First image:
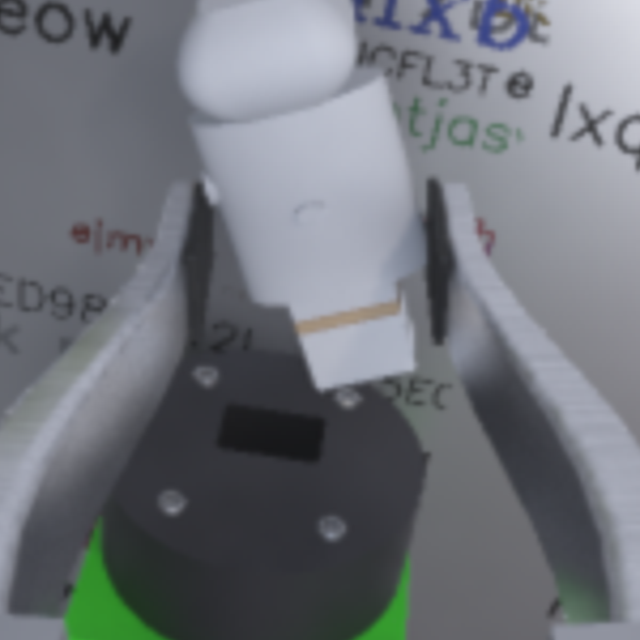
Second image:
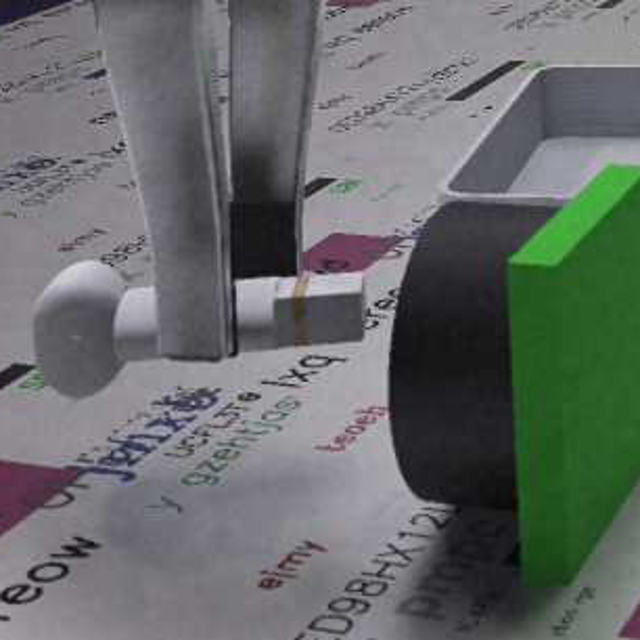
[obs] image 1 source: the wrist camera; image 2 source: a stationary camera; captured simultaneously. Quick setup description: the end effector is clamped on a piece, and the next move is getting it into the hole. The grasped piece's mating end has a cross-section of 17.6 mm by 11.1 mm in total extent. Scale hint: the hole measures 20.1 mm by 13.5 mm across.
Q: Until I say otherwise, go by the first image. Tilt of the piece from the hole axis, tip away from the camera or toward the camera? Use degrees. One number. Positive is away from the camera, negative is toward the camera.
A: -1
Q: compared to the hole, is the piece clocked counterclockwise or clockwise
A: counterclockwise
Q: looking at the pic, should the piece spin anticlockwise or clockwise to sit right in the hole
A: clockwise
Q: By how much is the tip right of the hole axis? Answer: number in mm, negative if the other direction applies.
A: 15.2
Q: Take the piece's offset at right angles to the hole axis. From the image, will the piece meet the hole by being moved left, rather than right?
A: Yes
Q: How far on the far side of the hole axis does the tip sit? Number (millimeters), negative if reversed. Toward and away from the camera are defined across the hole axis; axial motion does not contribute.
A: -7.1
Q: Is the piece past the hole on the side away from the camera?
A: No
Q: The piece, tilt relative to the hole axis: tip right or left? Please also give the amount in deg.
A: 22° right
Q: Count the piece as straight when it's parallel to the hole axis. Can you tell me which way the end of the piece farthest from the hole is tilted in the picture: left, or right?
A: Left
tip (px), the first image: (366, 362)
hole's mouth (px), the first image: (271, 432)
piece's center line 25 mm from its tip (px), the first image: (329, 243)
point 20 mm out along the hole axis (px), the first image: (281, 352)
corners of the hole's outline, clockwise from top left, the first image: (226, 402), (326, 418), (319, 464), (214, 447)
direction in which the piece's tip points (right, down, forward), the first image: [0.26, 0.88, 0.39]
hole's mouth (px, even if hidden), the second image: (450, 372)
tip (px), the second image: (363, 305)
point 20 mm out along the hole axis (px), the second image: (363, 364)
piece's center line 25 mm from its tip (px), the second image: (250, 314)
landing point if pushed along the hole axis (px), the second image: (474, 314)
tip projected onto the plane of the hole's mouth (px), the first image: (347, 469)
